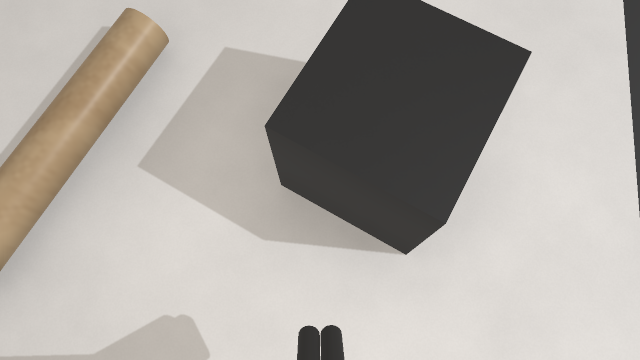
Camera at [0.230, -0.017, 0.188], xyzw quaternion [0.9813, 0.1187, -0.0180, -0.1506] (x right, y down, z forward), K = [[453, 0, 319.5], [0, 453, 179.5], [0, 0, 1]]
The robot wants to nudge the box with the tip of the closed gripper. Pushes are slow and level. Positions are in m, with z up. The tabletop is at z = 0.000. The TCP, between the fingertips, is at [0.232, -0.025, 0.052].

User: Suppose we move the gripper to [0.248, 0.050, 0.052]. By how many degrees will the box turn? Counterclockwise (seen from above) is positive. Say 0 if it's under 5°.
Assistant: 24

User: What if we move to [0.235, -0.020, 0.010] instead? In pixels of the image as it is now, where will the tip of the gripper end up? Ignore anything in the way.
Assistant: [330, 333]

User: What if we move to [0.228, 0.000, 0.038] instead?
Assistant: [326, 265]

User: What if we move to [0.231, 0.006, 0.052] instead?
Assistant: [341, 243]
